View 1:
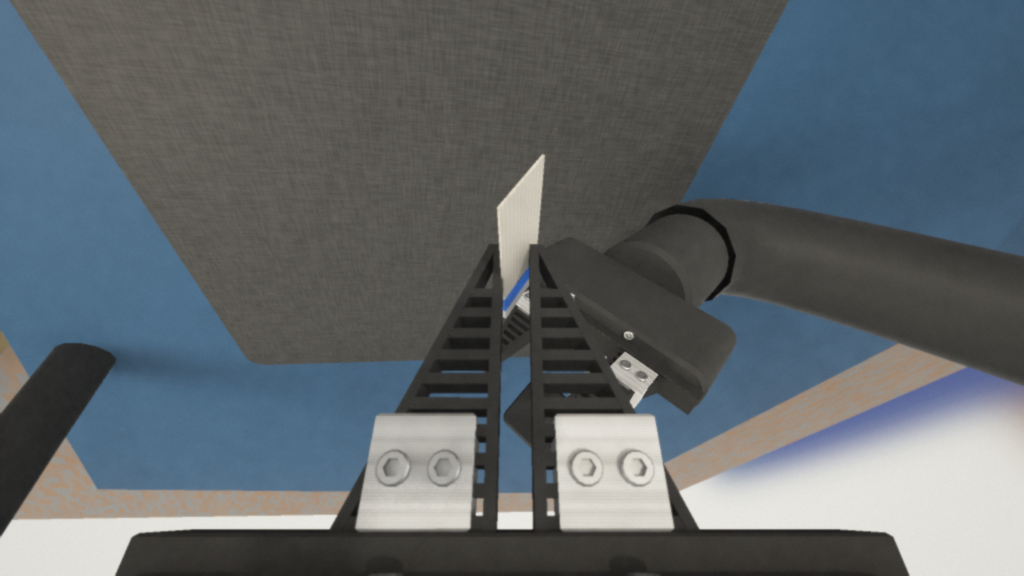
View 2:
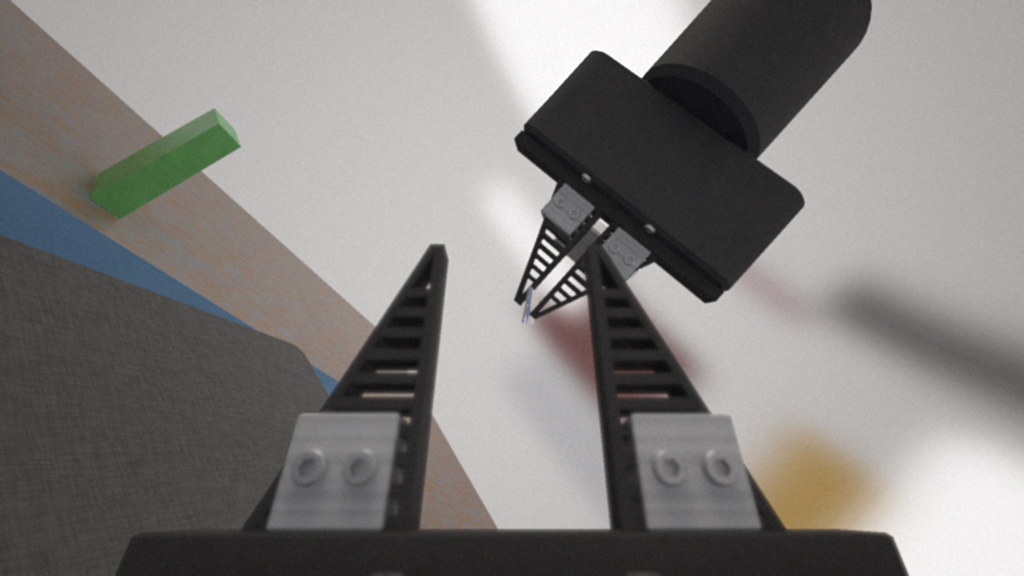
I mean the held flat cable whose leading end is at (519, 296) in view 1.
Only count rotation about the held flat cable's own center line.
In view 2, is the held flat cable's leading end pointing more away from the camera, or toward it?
toward

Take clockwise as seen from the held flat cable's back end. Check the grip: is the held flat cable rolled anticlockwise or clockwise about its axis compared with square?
clockwise

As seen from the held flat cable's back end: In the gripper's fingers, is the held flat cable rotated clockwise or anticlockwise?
clockwise

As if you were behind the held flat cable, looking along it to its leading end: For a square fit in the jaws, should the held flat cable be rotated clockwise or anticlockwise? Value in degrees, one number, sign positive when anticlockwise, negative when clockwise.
31.7

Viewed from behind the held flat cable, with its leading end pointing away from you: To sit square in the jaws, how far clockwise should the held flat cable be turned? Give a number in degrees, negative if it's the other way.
-31.7
